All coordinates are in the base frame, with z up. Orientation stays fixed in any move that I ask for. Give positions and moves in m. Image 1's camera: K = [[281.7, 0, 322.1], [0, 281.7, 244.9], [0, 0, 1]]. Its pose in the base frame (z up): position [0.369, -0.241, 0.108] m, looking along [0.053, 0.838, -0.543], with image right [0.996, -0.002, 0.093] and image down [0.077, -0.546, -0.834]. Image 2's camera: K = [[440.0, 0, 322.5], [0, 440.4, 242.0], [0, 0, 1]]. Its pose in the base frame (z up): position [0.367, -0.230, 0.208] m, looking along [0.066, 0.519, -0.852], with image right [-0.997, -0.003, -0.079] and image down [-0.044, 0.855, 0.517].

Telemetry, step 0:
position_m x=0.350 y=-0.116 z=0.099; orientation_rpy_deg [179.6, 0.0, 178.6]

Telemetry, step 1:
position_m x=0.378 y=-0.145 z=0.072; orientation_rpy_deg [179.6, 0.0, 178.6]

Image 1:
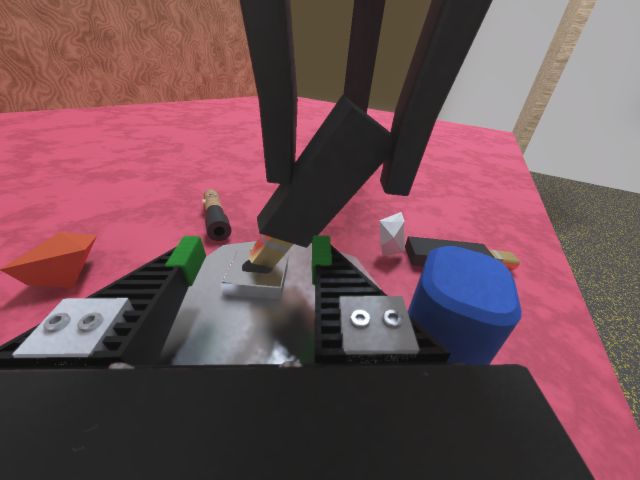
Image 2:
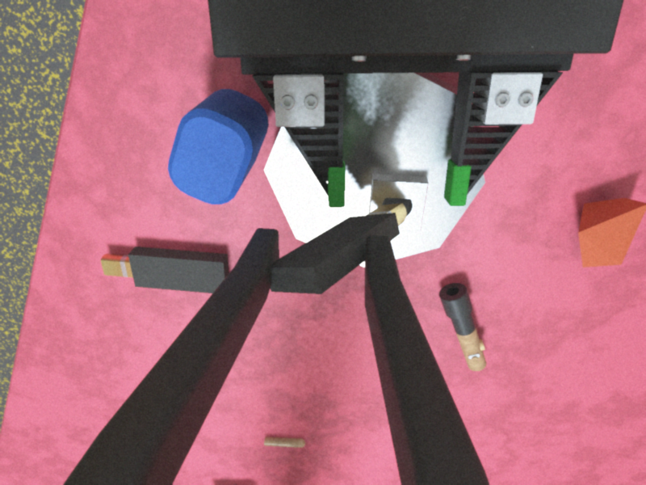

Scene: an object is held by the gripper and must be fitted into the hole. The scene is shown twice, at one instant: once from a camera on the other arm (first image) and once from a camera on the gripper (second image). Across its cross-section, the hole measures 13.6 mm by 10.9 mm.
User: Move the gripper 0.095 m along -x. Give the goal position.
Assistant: x=0.283 y=-0.145 z=0.072

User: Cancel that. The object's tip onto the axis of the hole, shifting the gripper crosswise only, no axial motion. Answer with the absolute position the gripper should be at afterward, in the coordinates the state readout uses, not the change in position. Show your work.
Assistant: Now at x=0.378 y=-0.145 z=0.072
Move by x=-0.002 y=-0.001 z=0.000
x: 0.378 - 0.002 = 0.376
y: -0.145 - 0.001 = -0.146
z: 0.072 + 0.000 = 0.072
=> x=0.376 y=-0.146 z=0.072
